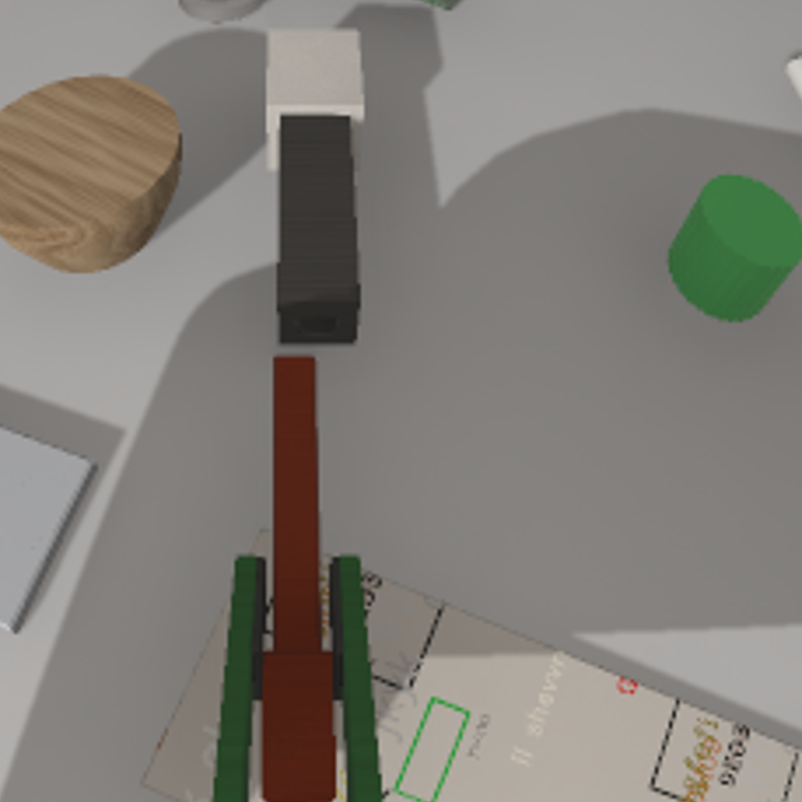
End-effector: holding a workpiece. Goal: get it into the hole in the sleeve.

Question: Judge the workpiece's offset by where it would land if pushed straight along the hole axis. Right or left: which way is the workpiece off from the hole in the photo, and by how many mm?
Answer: Left, 4 mm

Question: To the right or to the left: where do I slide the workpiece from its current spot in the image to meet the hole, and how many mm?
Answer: To the right, 4 mm

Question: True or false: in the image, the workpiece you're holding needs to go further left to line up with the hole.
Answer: False

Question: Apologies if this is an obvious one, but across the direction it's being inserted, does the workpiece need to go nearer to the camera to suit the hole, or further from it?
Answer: further
